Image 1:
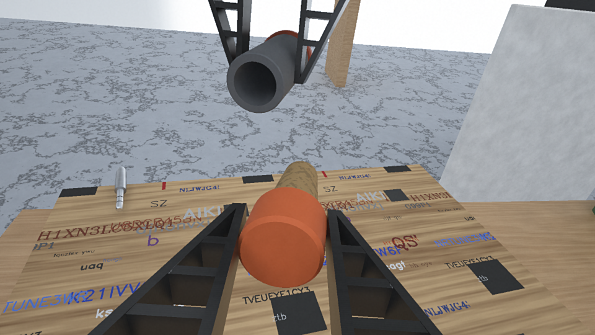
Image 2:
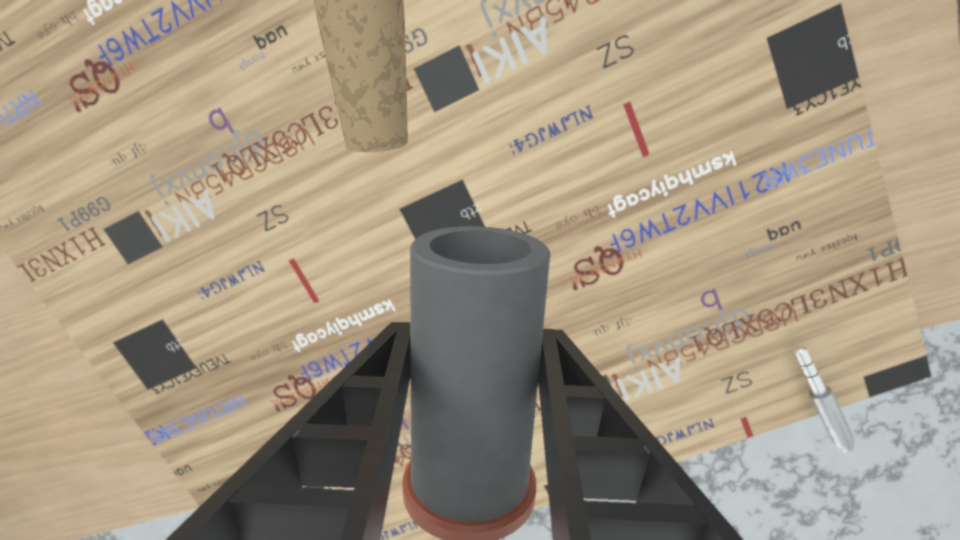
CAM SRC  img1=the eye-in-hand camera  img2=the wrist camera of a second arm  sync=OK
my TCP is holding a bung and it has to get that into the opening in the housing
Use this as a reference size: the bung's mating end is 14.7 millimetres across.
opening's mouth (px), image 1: (254, 84)
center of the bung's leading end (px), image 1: (300, 176)
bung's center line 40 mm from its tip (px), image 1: (281, 247)
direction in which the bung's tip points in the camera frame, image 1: [0.12, -0.40, 0.91]
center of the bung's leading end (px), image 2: (377, 144)
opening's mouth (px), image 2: (480, 245)
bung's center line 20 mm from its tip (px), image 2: (362, 28)
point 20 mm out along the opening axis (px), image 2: (486, 106)
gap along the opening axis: 10.2 mm
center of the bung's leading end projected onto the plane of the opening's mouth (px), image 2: (378, 196)
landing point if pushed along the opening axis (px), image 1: (306, 162)
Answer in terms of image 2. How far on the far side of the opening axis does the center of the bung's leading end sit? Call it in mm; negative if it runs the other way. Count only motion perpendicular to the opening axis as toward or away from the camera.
29.0
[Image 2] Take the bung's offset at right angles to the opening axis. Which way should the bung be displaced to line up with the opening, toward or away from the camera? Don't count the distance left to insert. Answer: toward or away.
toward
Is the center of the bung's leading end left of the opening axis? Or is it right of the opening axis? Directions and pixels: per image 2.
left
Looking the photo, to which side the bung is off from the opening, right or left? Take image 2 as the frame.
Left
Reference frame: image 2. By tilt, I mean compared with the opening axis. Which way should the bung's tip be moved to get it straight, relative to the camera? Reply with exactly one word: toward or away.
toward
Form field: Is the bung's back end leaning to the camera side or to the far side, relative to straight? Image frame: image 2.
The back end leans 5° to the camera side.
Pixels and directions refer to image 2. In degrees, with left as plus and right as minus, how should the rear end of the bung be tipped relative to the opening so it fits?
-5°
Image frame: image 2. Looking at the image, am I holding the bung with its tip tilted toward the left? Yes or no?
No
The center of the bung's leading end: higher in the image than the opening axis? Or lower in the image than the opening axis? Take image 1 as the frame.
lower
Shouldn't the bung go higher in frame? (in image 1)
Yes
